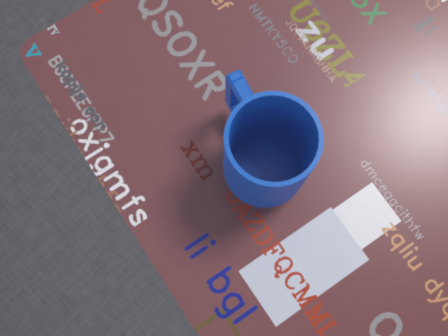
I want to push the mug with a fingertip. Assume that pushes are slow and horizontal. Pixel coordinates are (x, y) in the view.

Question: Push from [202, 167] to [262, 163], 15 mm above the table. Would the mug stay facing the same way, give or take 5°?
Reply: No.
